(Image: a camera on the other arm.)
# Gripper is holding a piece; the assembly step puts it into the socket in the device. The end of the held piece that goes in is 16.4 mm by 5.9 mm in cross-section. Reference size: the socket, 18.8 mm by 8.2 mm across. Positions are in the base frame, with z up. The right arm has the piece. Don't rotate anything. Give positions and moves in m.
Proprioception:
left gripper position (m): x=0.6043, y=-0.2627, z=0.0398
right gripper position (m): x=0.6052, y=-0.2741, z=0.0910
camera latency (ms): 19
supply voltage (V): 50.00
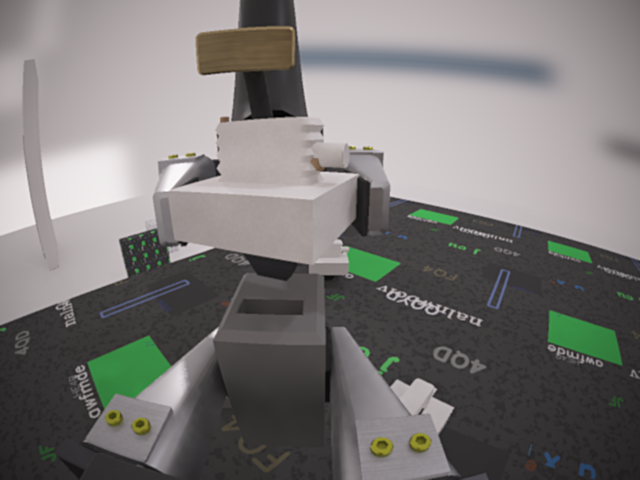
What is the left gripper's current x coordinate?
0.6043
